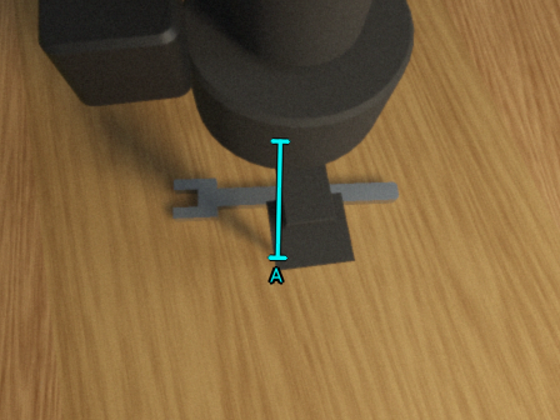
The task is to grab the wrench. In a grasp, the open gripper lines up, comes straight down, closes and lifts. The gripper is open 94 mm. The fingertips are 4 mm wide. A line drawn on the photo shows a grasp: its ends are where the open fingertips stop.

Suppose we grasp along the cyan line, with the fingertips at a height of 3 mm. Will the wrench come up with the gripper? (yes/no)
yes
